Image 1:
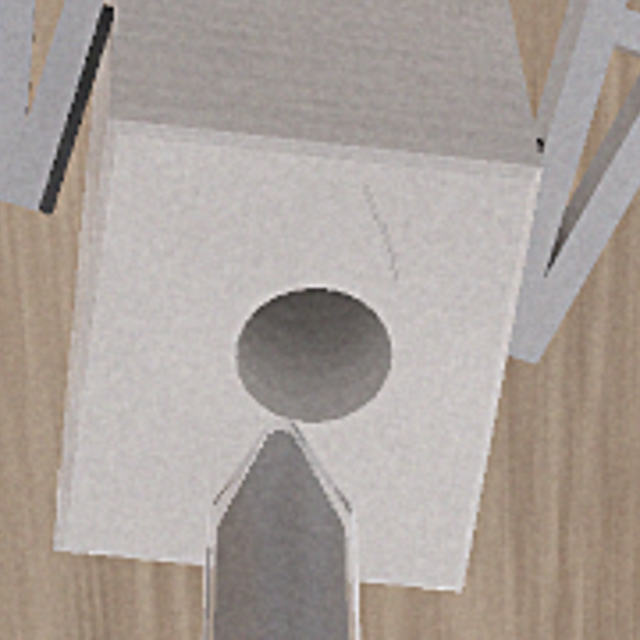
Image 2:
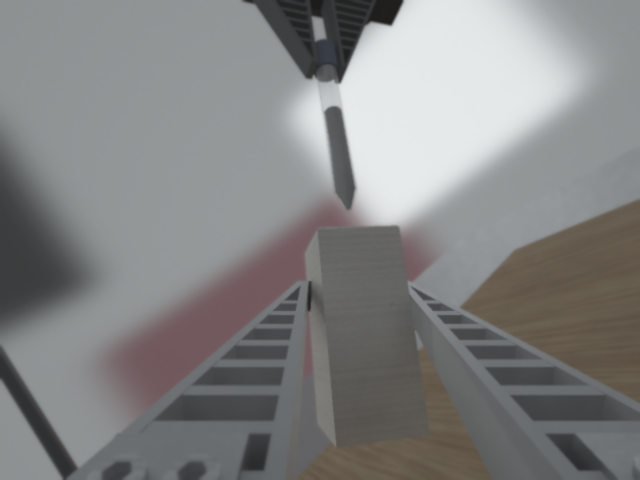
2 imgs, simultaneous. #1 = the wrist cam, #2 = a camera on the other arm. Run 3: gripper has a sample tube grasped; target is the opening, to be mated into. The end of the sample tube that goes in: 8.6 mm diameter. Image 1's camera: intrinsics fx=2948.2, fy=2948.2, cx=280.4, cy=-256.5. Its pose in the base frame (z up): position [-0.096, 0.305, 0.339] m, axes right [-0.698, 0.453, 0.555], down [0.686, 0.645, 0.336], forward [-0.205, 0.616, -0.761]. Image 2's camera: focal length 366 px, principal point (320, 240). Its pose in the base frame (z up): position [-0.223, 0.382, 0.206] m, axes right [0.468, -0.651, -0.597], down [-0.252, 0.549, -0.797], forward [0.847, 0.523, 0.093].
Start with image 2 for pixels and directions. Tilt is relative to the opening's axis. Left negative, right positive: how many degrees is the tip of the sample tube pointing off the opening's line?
2°
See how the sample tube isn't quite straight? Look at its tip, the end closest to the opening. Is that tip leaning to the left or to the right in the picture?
Right
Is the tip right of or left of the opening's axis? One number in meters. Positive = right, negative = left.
0.0026
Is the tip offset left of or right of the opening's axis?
Right
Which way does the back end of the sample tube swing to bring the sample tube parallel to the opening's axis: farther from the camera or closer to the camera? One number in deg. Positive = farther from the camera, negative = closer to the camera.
-8
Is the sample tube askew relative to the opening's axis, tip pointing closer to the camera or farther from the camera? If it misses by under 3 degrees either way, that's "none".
Closer
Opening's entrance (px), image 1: (313, 356)
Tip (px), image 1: (280, 432)
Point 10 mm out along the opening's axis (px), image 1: (318, 449)
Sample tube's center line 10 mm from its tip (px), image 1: (280, 556)
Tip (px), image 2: (348, 210)
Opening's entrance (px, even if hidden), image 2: (344, 238)
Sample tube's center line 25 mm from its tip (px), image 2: (339, 153)
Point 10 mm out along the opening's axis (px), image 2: (341, 212)
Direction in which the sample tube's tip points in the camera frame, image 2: [0.11, 0.91, -0.40]
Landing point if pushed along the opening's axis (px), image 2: (351, 237)
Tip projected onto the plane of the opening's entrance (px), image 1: (278, 337)
